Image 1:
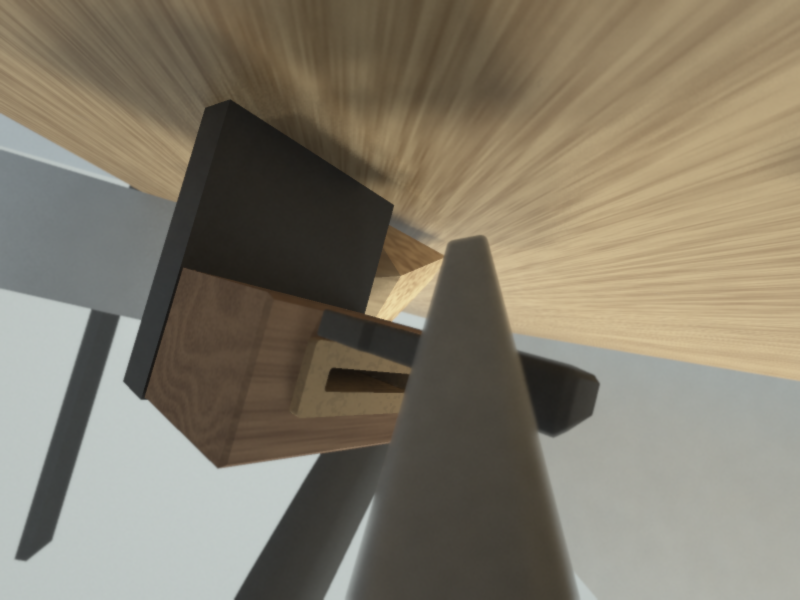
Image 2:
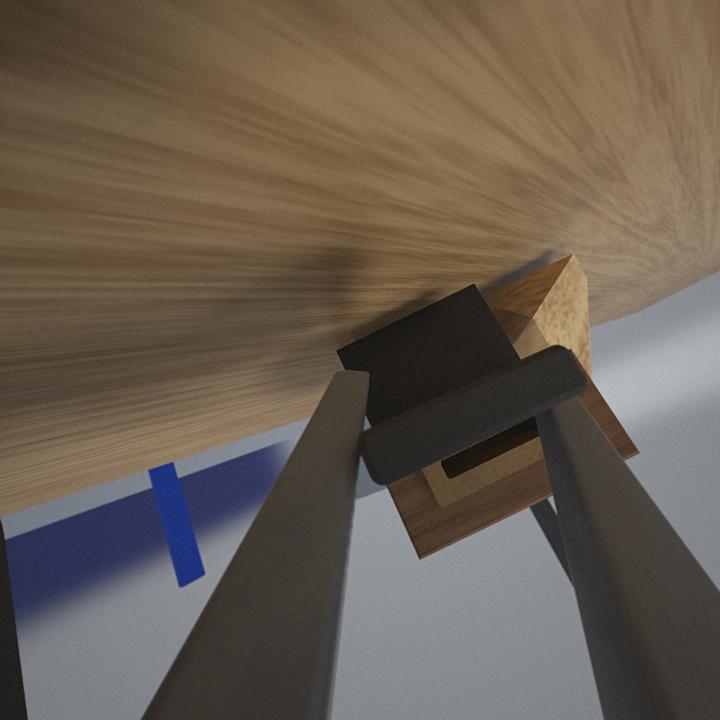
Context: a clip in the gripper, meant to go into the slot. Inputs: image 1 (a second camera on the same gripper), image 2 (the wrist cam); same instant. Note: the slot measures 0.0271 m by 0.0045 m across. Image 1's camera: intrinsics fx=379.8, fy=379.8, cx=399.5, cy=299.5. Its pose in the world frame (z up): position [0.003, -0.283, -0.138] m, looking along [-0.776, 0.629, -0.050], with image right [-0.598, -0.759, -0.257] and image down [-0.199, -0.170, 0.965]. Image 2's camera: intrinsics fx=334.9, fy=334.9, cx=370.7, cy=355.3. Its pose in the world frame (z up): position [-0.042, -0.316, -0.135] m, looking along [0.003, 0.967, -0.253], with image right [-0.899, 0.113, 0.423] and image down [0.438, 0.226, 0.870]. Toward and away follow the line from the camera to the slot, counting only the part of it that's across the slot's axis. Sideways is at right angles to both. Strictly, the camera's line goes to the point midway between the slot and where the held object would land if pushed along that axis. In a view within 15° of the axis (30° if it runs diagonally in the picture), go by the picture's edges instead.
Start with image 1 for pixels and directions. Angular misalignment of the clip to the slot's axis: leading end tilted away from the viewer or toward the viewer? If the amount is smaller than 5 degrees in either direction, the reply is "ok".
Toward

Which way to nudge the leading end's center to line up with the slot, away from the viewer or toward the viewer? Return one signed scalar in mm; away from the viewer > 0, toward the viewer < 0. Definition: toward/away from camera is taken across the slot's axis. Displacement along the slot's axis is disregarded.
13.3

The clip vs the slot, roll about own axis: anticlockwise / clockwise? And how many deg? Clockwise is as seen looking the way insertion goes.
Clockwise, 1 degree

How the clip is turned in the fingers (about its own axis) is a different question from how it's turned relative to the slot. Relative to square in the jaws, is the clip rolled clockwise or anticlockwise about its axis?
Anticlockwise
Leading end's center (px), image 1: (367, 332)
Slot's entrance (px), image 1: (376, 382)
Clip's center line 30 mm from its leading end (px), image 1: (543, 387)
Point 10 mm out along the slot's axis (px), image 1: (414, 398)
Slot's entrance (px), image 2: (496, 445)
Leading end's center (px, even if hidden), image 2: (431, 427)
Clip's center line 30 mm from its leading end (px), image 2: (465, 414)
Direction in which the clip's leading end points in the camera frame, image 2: [0.02, 0.27, 0.96]
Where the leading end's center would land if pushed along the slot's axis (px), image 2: (430, 427)
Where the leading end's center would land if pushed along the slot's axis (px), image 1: (348, 326)

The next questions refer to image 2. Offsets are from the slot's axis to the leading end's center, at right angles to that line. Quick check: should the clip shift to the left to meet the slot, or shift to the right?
It should shift to the right.
